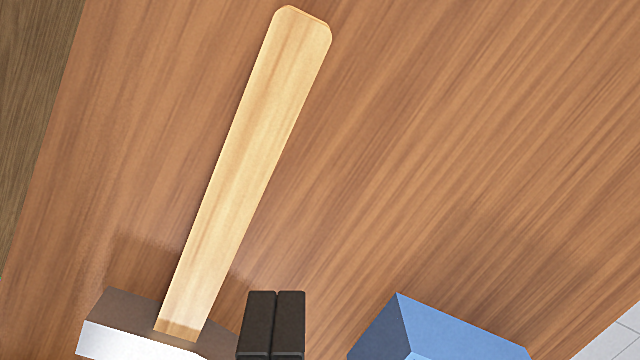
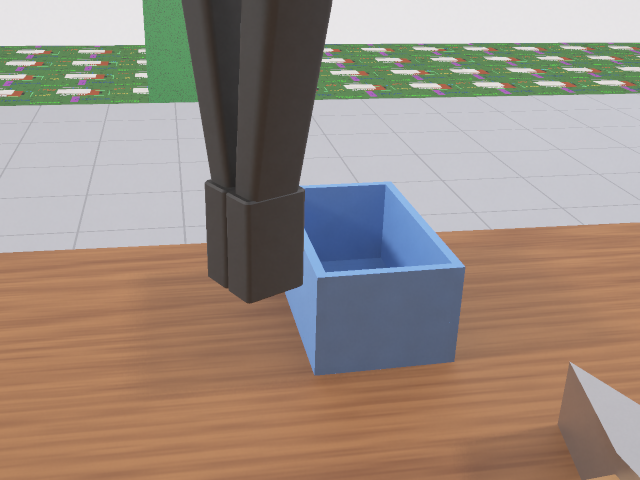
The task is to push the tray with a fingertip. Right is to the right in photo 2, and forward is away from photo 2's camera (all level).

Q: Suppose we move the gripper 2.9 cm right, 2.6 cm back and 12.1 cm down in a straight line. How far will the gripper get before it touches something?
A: About 7.3 cm
